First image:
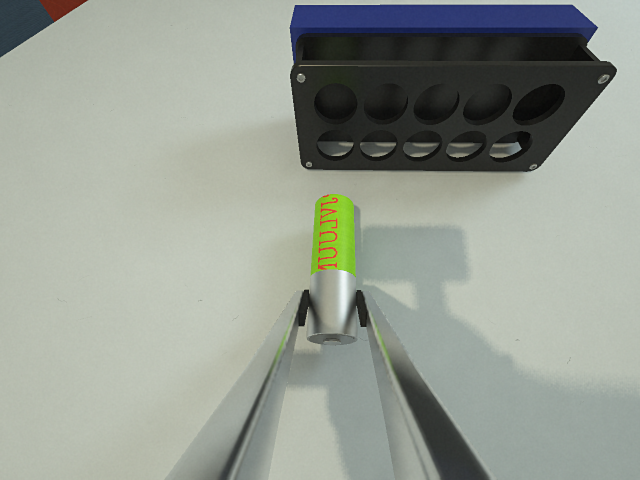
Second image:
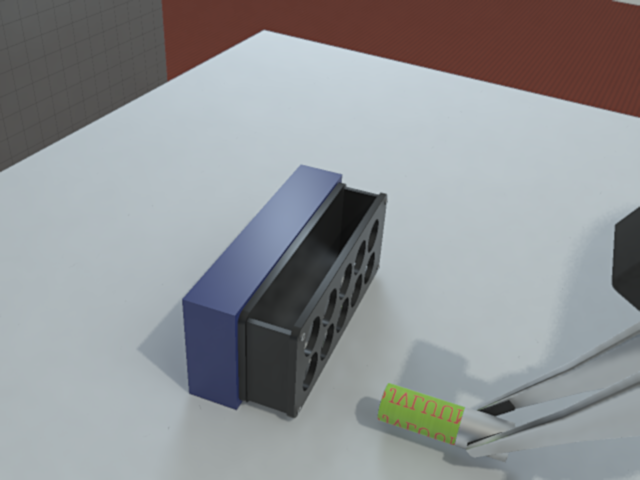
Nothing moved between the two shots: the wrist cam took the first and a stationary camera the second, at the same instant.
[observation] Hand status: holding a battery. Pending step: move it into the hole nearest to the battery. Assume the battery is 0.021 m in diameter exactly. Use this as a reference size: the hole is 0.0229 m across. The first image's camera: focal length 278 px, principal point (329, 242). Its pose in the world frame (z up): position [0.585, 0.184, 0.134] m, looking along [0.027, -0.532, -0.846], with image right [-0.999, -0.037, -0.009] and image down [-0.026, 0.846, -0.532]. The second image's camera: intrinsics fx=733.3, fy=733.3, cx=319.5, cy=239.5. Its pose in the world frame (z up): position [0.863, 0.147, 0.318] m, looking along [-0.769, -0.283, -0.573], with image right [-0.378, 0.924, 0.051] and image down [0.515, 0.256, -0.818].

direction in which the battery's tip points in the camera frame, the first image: [0.02, -0.85, 0.53]
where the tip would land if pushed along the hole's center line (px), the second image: (310, 377)
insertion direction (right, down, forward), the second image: [-0.93, -0.25, 0.27]
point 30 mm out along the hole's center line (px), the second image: (361, 387)
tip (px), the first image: (334, 206)
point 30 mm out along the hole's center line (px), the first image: (334, 182)
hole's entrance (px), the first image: (335, 146)
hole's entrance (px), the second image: (310, 371)
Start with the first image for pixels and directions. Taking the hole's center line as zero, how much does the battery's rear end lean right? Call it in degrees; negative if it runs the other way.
0.0
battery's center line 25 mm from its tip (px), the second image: (427, 415)
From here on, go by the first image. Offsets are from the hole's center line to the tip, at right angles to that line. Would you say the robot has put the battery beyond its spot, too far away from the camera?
Yes
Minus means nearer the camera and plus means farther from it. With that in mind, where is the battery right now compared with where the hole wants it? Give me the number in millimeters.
+5 mm
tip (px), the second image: (383, 401)
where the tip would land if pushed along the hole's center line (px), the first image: (335, 152)
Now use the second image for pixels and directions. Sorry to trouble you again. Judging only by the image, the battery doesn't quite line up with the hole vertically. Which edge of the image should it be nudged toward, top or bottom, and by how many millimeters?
Top, 3 mm
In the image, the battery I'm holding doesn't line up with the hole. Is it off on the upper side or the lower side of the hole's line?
lower
